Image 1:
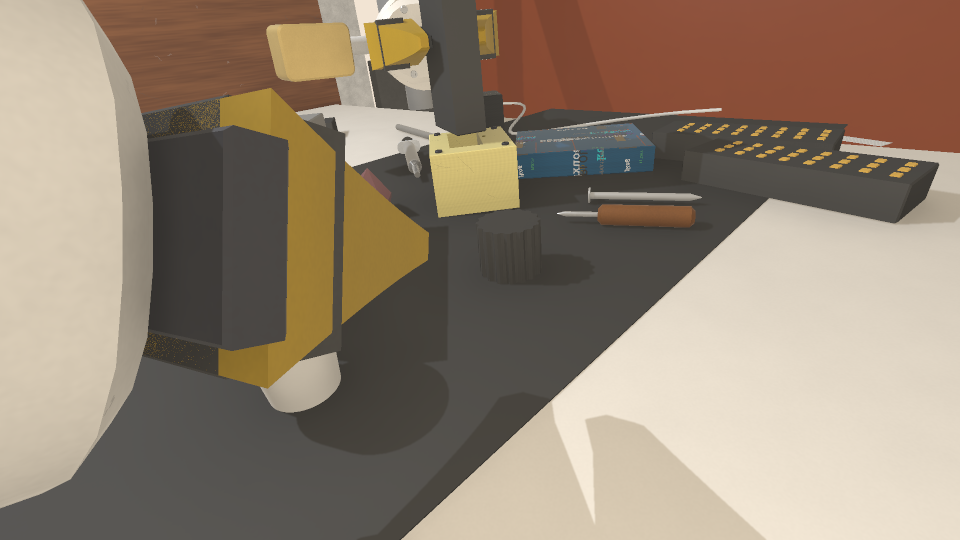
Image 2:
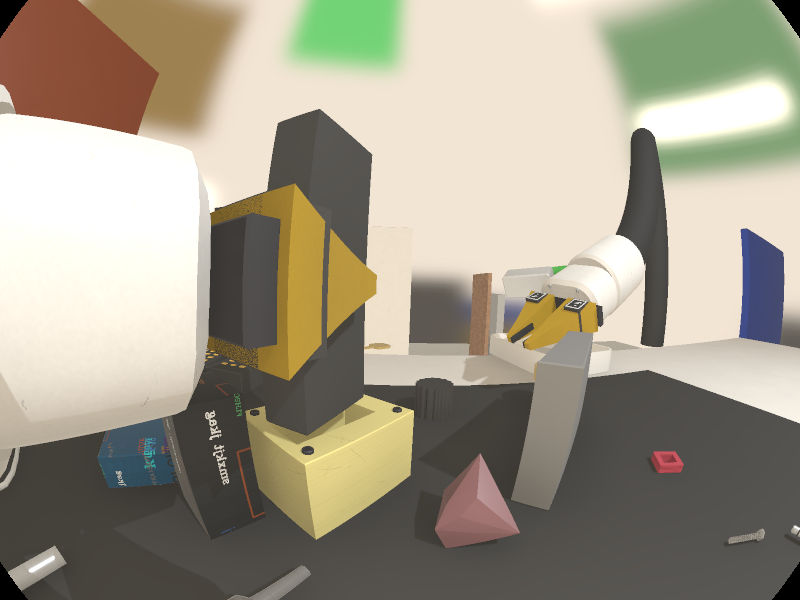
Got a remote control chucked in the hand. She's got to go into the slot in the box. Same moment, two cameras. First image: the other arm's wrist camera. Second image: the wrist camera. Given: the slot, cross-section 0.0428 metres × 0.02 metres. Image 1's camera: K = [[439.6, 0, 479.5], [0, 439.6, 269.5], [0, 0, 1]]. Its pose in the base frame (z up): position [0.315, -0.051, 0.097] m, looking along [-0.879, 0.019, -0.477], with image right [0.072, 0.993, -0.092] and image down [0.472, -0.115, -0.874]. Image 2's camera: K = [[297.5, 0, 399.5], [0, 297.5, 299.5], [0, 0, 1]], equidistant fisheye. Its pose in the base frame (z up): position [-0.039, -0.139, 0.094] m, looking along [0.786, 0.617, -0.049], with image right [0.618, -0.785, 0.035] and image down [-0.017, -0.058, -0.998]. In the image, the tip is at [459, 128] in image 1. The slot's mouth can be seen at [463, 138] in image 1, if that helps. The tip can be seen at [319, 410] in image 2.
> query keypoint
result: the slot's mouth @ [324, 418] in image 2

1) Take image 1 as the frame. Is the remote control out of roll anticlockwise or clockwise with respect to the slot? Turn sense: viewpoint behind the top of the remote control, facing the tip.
Anticlockwise

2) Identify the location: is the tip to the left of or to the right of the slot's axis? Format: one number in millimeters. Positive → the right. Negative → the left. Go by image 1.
-2

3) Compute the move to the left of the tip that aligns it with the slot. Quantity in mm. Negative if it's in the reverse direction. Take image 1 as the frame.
-2

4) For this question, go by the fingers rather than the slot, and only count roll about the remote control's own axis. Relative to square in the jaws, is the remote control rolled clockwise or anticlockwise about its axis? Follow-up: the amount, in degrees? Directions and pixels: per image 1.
8° anticlockwise

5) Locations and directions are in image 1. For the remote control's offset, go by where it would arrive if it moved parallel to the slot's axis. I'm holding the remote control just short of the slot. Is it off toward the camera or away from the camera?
It's off away from the camera.

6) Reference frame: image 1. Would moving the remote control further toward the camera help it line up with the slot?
Yes

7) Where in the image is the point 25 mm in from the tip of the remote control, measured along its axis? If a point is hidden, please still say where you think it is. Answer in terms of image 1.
[455, 86]

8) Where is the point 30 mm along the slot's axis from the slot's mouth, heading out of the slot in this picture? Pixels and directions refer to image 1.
[458, 88]

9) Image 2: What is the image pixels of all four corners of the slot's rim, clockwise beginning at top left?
[268, 424], [344, 399], [375, 411], [296, 444]

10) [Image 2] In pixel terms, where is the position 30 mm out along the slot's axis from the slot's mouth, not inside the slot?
[322, 349]

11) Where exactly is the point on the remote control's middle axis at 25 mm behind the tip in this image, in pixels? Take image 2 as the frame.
[317, 349]

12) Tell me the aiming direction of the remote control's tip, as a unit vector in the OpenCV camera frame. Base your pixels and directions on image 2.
[-0.04, 1.00, 0.05]

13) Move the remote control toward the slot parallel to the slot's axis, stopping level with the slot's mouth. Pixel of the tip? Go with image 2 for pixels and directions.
[320, 422]

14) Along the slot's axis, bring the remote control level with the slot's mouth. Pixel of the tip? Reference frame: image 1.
[460, 138]

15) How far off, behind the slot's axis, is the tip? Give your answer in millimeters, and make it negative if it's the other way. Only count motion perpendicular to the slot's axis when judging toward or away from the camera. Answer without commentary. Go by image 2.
-4
